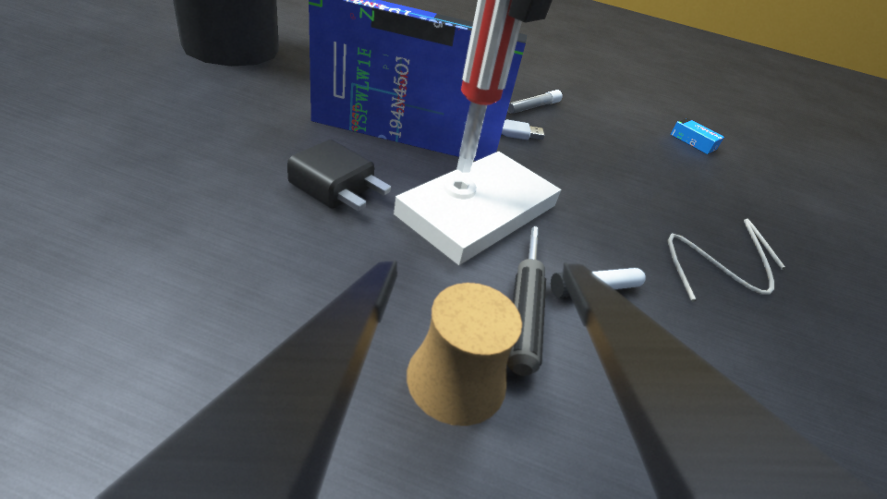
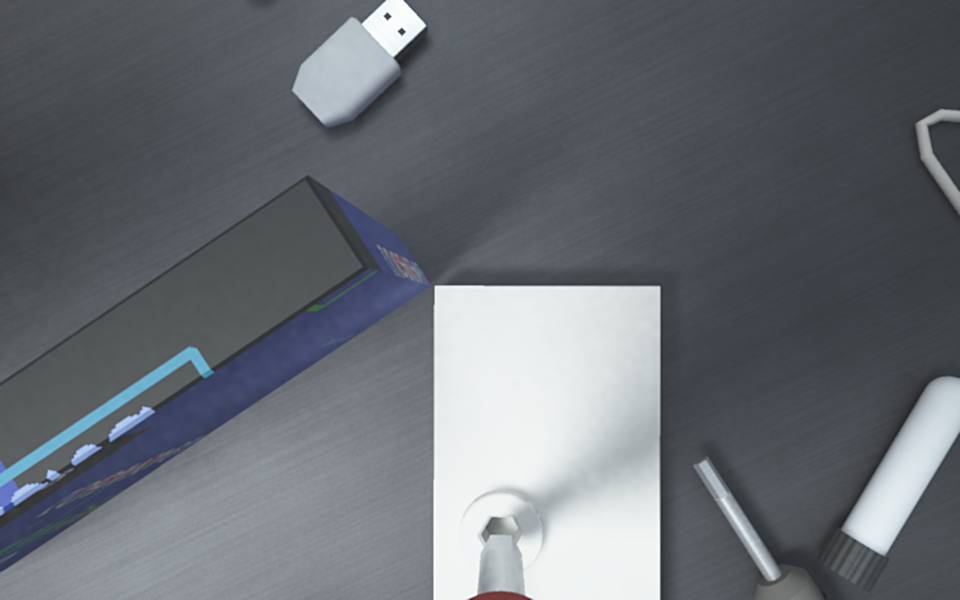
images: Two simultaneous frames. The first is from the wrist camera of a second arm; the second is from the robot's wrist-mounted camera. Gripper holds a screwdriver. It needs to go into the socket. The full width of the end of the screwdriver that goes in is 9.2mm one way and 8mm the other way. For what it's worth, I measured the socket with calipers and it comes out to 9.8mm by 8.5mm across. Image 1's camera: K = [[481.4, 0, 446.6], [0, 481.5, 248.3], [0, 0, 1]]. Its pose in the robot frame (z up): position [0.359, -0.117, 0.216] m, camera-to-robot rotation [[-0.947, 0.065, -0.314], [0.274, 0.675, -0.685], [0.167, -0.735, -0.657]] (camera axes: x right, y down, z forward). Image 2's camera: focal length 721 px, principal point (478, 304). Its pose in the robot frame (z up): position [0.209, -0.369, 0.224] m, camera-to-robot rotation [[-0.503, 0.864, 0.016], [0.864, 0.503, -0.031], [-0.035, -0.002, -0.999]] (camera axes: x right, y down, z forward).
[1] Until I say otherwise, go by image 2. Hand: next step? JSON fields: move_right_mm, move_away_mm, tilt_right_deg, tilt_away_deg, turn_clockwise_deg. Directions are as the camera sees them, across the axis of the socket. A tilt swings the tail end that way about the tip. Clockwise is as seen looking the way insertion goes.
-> {"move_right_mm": 0.0, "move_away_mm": -0.2, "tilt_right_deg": 0, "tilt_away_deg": 0, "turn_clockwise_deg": 0}
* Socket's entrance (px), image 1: (460, 184)
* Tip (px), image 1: (463, 169)
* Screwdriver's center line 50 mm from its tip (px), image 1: (482, 89)
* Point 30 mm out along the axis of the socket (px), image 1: (470, 140)
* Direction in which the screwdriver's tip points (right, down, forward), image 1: [-0.17, 0.73, 0.66]
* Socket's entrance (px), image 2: (501, 535)
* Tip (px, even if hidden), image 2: (501, 552)
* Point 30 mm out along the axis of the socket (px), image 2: (500, 585)
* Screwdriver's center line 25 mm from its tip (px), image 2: (501, 598)
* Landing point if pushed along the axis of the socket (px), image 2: (501, 536)
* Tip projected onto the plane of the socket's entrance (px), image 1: (460, 184)
